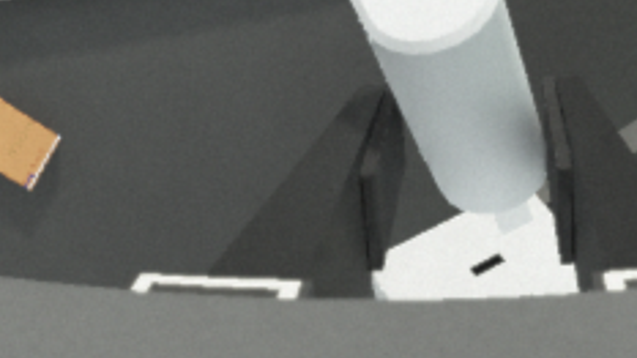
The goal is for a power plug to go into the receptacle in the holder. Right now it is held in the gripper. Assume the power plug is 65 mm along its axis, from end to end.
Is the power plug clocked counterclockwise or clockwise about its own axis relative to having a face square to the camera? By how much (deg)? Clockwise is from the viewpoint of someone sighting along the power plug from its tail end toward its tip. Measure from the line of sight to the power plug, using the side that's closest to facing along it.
Counterclockwise, 7 deg

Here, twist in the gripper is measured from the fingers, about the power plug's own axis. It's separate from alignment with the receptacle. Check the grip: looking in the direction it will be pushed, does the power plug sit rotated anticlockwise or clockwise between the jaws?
It sits rotated anticlockwise between the jaws.

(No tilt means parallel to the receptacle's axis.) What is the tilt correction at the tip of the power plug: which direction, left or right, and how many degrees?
Left, 9°

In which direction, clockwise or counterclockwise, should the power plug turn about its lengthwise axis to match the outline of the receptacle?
Counterclockwise

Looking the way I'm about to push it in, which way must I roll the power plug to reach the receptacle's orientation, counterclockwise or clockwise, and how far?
Counterclockwise, 8°.

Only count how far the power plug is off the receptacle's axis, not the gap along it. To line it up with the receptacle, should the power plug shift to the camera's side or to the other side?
the camera's side

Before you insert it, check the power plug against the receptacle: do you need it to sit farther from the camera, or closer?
Closer

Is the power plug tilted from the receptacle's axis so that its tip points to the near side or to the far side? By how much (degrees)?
Far side, 5 deg

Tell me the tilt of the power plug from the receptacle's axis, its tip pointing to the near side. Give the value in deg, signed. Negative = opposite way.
-5

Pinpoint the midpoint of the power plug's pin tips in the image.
[502, 200]

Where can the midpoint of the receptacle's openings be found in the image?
[503, 285]

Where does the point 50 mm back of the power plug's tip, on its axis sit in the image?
[440, 39]

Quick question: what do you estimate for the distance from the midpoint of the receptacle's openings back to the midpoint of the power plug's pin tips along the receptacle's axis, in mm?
29.6 mm

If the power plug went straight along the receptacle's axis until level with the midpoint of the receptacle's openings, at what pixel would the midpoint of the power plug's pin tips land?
[506, 279]
